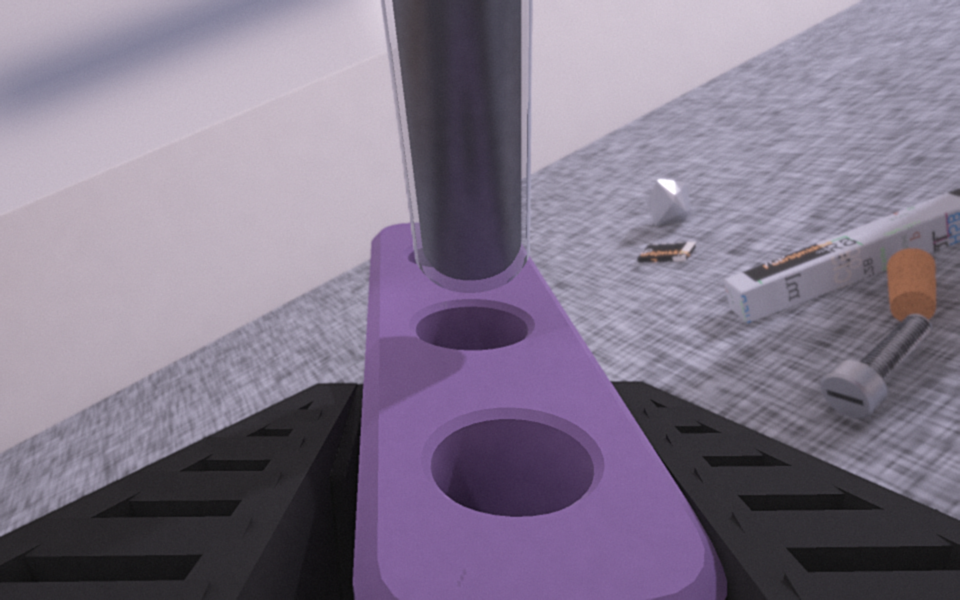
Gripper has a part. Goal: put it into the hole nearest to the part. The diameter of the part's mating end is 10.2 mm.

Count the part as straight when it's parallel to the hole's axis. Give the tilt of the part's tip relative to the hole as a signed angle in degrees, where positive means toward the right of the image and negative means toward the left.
+3°

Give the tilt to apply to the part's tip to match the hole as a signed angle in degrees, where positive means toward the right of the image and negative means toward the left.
-3°

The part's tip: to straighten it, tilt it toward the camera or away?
Toward, by 20°.

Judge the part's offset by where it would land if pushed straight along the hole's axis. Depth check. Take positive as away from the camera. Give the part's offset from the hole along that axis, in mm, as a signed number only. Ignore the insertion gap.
-3.4
